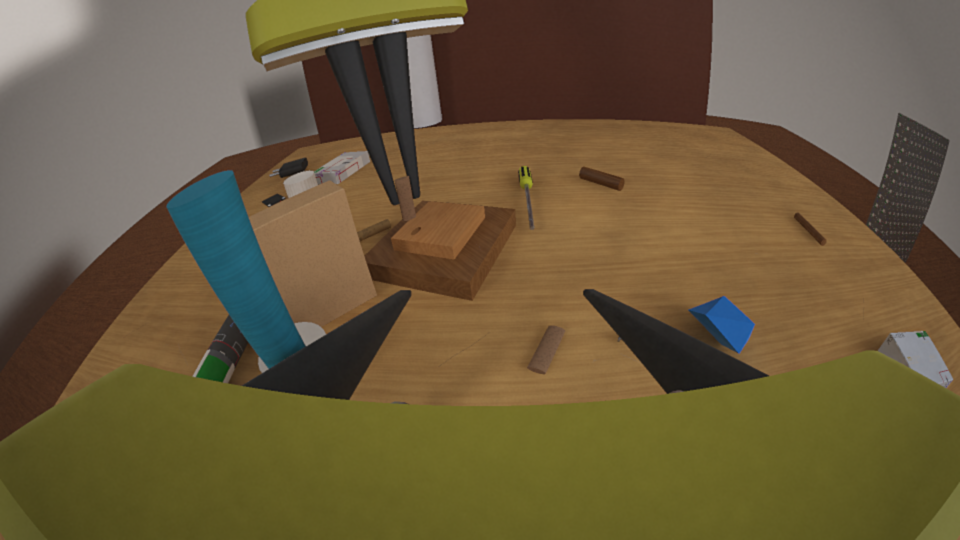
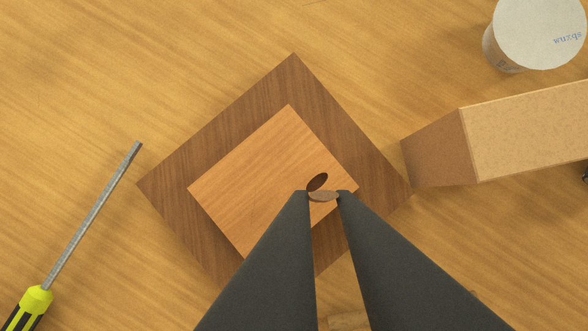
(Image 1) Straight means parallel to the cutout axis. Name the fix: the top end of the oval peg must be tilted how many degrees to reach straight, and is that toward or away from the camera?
2 degrees away from the camera
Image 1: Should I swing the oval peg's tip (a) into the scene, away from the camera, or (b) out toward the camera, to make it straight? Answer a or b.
b
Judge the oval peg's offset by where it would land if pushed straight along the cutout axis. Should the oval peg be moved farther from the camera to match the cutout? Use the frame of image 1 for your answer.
No
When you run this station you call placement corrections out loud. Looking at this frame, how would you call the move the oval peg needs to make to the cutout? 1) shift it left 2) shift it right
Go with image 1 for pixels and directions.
2
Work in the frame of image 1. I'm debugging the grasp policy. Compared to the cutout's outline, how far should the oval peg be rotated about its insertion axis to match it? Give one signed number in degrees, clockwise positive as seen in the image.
-40°
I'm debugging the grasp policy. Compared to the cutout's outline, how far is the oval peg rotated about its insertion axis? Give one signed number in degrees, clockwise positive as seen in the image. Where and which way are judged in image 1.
40°
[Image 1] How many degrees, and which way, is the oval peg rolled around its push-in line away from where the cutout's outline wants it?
40° clockwise.
